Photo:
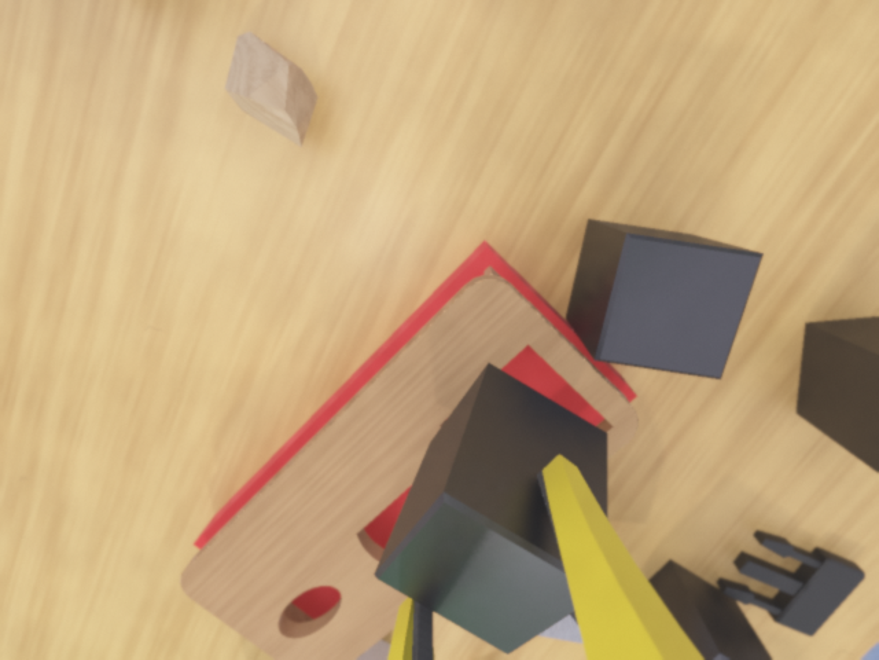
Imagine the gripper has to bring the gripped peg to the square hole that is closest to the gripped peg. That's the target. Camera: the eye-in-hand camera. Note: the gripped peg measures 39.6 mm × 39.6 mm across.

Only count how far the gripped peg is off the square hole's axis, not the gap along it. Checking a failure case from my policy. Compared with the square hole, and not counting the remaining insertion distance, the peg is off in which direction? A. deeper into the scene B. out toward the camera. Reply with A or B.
B
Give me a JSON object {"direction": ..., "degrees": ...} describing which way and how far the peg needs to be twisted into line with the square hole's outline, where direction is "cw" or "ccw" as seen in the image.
{"direction": "cw", "degrees": 15}
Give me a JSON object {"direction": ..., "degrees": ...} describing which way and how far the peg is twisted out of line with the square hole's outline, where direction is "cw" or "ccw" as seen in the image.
{"direction": "ccw", "degrees": 15}
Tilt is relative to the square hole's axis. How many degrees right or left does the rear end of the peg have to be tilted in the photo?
16° right.
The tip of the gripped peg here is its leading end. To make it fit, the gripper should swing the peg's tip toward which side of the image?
Left
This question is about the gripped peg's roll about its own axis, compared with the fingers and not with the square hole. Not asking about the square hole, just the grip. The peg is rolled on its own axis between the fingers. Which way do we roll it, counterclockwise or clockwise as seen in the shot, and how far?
Clockwise, 10°
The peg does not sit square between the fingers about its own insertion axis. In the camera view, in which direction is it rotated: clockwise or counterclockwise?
Counterclockwise
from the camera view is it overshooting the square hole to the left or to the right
to the left
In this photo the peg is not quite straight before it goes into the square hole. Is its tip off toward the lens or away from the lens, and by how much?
Toward the lens, 10°
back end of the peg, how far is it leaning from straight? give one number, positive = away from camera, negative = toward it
+10°
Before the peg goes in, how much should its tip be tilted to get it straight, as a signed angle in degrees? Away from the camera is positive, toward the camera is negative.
+10°
